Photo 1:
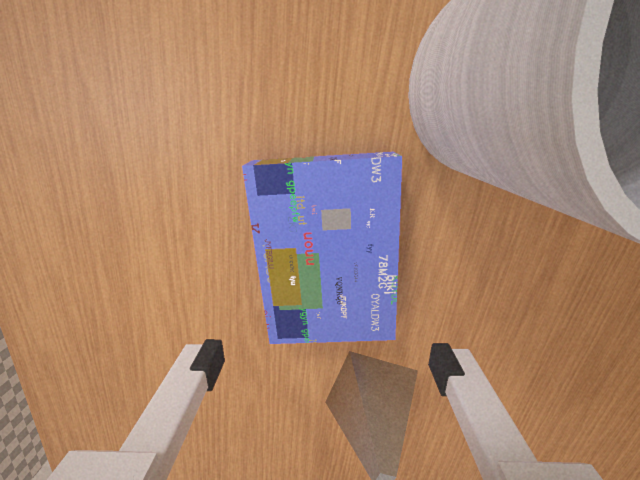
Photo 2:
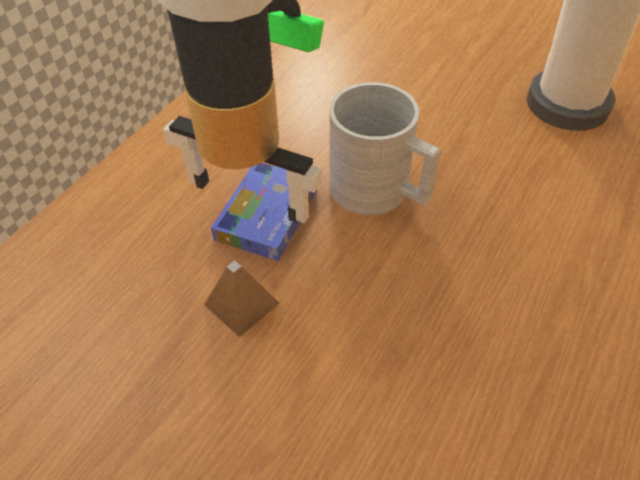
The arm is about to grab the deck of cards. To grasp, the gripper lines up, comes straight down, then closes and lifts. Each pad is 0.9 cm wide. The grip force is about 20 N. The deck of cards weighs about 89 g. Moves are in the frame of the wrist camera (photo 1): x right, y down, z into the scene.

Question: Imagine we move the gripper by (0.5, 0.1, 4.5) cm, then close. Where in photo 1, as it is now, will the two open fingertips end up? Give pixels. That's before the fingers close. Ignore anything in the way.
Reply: (259, 321) and (409, 324)

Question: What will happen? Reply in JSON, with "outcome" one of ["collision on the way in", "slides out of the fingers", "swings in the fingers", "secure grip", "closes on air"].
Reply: {"outcome": "secure grip"}
